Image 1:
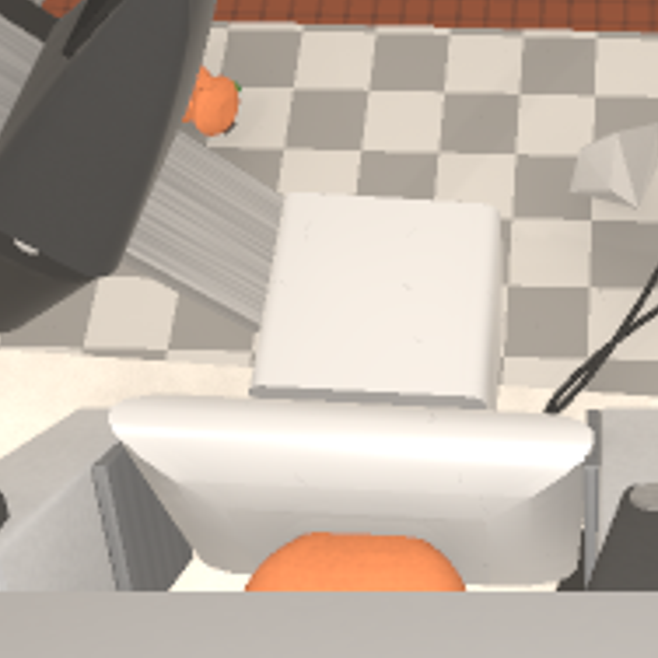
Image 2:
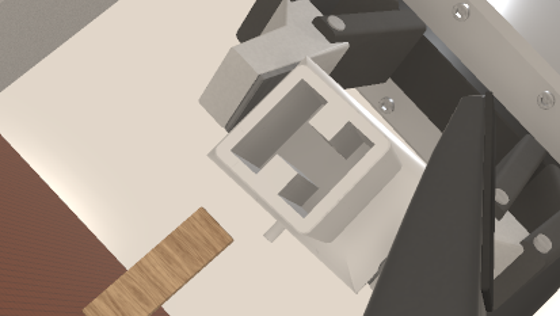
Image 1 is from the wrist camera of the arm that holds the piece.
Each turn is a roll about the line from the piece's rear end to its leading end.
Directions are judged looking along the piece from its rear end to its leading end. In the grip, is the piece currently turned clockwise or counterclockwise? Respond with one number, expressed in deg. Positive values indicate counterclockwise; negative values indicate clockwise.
-4

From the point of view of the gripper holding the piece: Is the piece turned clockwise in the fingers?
yes
